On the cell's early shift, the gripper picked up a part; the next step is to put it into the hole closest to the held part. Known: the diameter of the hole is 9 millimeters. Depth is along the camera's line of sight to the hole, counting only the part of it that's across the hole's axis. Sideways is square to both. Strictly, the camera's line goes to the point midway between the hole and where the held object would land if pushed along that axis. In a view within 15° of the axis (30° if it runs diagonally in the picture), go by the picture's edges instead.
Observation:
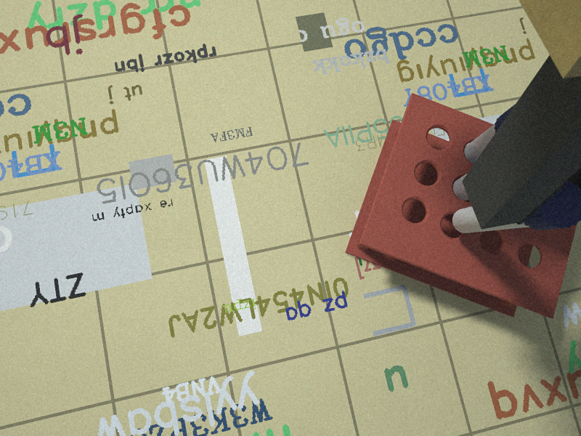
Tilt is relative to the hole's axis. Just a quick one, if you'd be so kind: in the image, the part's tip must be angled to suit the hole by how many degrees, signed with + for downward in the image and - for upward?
+5°
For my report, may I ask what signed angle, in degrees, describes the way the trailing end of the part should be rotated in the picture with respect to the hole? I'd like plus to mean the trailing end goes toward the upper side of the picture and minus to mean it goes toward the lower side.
+5°
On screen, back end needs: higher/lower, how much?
Higher, 5°
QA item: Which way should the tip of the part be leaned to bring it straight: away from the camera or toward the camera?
The tip should be leaned 7° toward the camera.
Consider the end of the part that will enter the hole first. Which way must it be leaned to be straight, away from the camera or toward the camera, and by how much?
Toward the camera, 7°
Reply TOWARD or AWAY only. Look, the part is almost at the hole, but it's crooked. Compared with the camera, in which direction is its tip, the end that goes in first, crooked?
AWAY
